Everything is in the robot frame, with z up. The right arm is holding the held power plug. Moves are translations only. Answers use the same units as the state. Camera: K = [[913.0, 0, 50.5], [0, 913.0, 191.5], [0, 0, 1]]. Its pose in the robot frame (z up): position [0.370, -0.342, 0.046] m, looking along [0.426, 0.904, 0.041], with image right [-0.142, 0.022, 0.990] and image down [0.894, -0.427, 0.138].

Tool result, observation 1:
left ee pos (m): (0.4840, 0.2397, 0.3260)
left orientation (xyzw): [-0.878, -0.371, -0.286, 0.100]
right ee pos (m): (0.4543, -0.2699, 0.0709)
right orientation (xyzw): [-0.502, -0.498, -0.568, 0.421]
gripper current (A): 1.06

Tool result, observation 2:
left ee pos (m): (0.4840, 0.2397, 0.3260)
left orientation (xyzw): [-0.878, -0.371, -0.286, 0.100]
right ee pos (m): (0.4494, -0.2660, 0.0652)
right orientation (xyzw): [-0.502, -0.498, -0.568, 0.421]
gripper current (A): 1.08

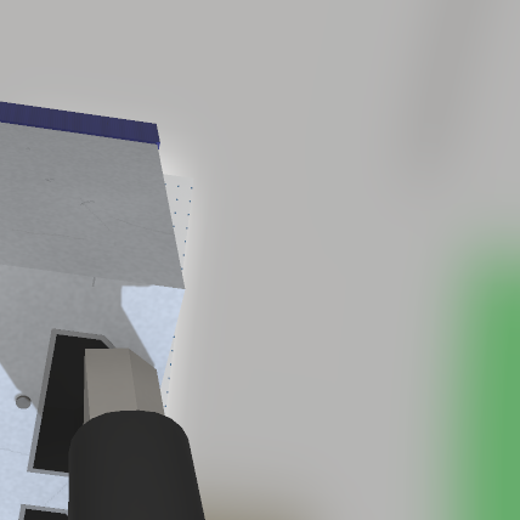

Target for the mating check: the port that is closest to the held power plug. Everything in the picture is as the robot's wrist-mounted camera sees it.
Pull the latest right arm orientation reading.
[-0.502, -0.498, -0.568, 0.421]

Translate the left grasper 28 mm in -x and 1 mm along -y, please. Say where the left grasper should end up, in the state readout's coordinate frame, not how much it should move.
(0.4560, 0.2387, 0.3260)

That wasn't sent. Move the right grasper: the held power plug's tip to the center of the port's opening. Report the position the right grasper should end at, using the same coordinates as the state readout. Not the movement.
(0.4492, -0.2657, 0.0599)
